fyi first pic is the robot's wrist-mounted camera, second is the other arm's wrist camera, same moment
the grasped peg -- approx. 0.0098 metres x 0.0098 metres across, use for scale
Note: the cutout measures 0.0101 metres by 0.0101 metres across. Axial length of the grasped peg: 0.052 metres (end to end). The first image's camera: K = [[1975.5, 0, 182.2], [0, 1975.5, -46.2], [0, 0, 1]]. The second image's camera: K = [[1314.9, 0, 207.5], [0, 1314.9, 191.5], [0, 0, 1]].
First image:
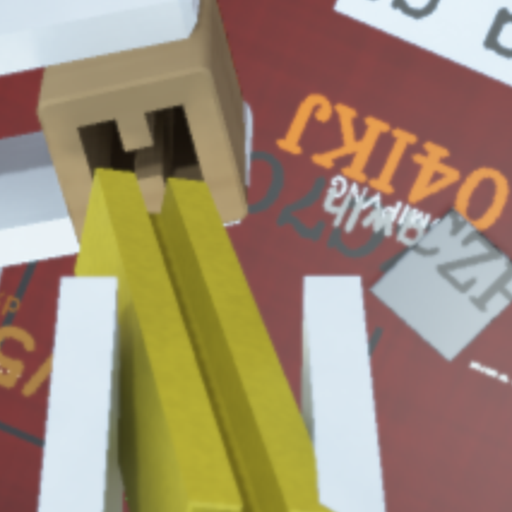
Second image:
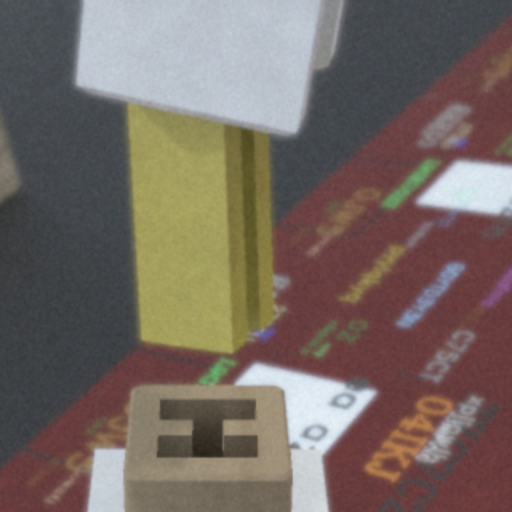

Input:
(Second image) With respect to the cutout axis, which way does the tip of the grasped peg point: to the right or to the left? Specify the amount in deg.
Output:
right, 2°
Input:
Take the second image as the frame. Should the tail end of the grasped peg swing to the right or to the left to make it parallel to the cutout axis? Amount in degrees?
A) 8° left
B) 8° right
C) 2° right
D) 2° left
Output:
C
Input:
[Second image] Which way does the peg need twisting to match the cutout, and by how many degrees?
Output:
Counterclockwise, 26°
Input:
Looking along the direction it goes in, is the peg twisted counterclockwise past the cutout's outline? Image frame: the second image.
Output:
No.
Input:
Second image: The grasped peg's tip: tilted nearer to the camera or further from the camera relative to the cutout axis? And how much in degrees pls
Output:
nearer, 10°
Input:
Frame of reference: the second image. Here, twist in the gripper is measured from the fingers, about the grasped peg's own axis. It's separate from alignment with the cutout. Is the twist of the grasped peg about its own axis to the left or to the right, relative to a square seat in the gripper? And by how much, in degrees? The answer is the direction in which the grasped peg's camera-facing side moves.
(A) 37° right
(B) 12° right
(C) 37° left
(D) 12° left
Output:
D
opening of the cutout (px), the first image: (143, 163)
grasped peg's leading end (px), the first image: (139, 225)
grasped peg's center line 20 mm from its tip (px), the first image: (174, 334)
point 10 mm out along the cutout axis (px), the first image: (140, 217)
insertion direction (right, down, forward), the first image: [0.01, -0.38, 0.93]
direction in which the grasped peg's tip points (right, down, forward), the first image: [-0.15, -0.29, 0.94]
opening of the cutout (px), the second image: (208, 427)
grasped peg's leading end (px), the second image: (208, 331)
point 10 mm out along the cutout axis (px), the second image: (208, 343)
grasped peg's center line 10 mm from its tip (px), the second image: (204, 234)
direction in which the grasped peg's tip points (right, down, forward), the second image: [0.04, 0.97, 0.25]
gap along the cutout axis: 11.3 mm
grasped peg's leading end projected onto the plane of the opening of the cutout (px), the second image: (208, 427)
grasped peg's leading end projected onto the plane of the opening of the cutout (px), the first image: (143, 164)
